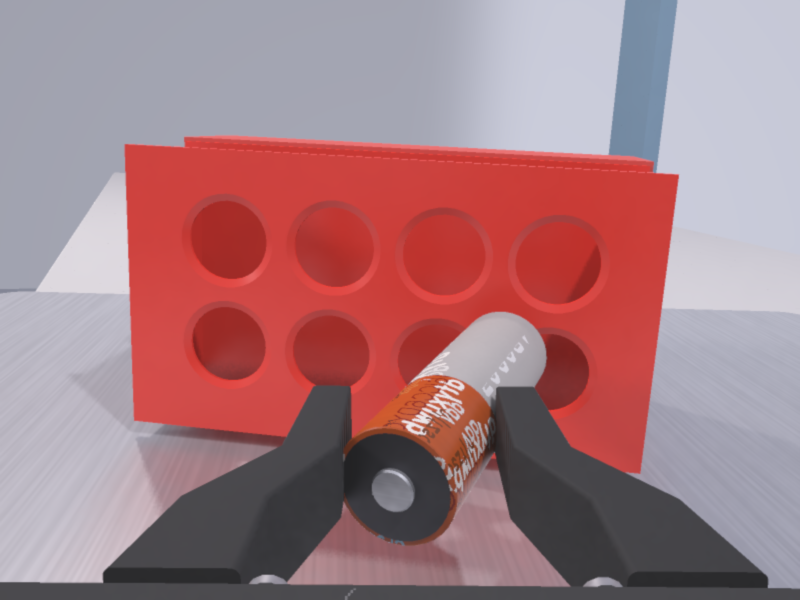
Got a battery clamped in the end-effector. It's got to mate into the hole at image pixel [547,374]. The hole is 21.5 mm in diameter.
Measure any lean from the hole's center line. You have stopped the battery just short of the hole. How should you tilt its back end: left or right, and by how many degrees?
Right, 14°
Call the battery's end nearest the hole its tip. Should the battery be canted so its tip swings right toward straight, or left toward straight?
Left
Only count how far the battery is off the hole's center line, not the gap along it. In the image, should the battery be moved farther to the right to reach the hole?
Yes
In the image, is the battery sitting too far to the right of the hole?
No
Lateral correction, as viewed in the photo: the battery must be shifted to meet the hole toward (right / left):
Right
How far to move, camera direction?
10.5 mm away from the camera.
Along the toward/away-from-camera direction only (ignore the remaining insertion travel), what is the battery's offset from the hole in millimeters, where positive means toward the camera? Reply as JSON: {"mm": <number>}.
{"mm": 10.5}
